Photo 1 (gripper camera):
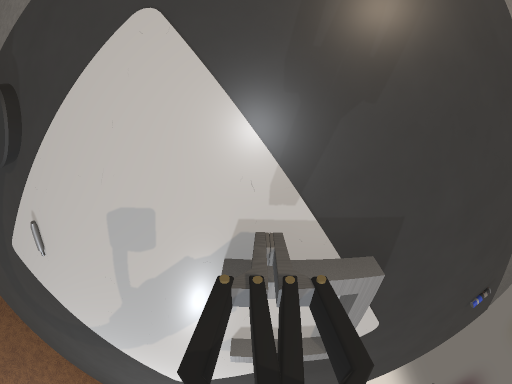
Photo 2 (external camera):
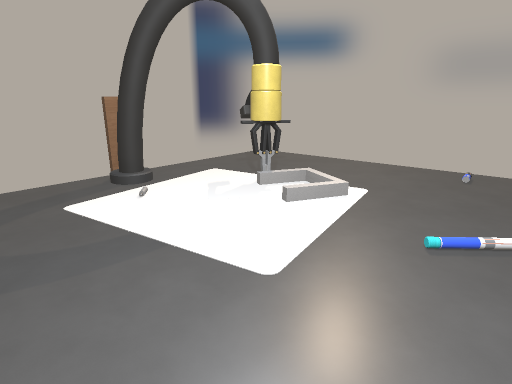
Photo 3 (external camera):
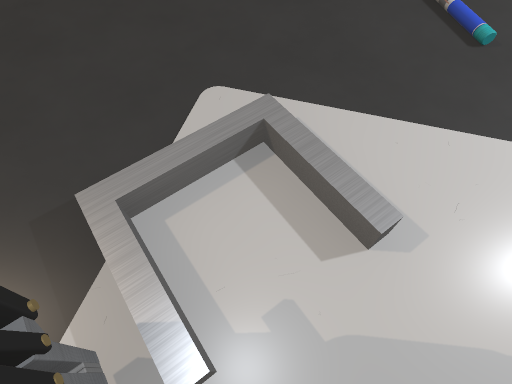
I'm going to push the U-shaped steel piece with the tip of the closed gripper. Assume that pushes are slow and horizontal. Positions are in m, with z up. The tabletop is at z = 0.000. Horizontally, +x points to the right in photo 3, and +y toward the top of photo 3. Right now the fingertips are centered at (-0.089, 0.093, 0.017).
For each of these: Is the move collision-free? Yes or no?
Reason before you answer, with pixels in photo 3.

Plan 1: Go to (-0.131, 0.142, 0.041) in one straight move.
Path of the gripper's tip: (87, 377) to (6, 258)
Height above the table: 0.017 m to 0.041 m
Nothing is in the way.
Answer: Yes
